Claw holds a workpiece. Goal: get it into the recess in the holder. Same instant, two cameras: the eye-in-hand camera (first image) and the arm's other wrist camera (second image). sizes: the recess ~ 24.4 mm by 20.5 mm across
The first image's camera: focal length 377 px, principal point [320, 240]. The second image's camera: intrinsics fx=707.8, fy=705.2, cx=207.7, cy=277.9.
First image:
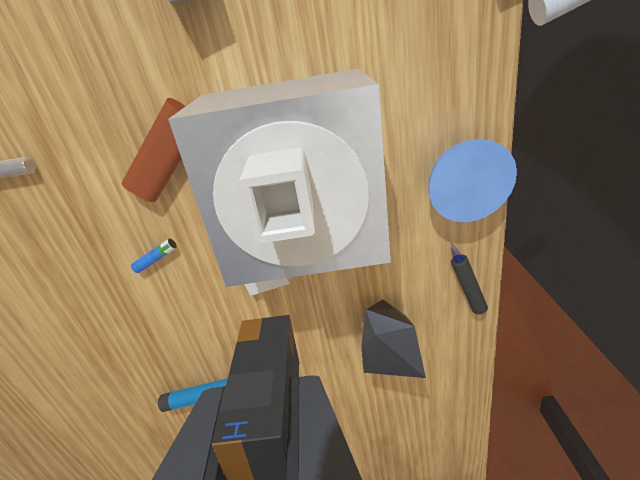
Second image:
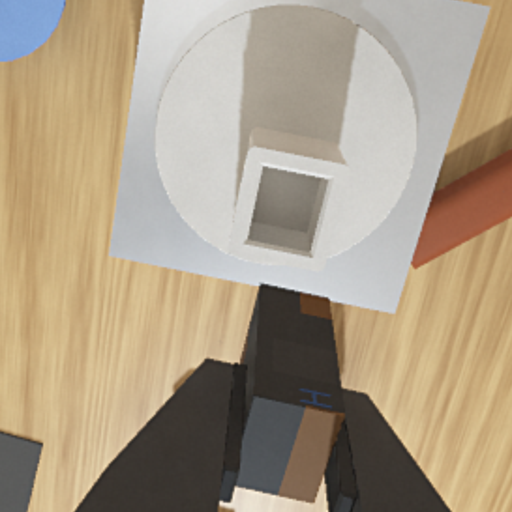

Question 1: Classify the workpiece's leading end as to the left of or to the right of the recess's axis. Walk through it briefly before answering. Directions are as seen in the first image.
Tip at [271, 341], recess at [278, 208]
Gap along the axis ≈ 88.6 mm
Pushed straight in, it lands at [283, 209]
Its miss has a component of 5.4 px to the right
Scale that way ≈ 2.06 px/mm
Offset = 5.4 / 2.06 = 2.6 mm
So: Right
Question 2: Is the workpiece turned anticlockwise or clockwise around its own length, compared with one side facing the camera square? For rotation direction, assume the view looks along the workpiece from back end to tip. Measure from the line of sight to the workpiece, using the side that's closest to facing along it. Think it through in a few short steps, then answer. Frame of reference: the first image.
Across its tip, its midline runs from [248, 343] to [294, 338]
Square to the camera, that would run from [248, 338] to [294, 343]
So it's rolled about 16° anticlockwise
So: Anticlockwise
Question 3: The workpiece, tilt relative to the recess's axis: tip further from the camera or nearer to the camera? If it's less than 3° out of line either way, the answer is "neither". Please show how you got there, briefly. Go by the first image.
If it were straight, the workpiece would be seen about 45° from end-on
It's seen about 41° from end-on
Its back end leans 45 - 41 = 4° nearer to the camera, so its tip points further from the camera
So: Further
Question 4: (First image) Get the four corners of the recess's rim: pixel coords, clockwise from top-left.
[251, 189], [294, 182], [303, 227], [263, 233]
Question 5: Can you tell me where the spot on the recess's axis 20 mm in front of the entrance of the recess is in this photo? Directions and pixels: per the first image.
[275, 227]
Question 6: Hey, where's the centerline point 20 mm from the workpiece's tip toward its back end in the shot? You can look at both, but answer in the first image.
[264, 397]
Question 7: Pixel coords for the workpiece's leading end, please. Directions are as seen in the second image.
[283, 328]
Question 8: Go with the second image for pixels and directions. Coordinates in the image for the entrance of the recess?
[287, 211]
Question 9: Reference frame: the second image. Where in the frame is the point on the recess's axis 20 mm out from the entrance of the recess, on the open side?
[288, 230]
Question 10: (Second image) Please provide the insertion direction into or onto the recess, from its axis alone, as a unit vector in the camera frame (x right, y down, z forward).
[0.09, -0.36, 0.93]
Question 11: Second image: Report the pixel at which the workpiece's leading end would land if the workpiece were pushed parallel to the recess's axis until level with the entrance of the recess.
[279, 207]
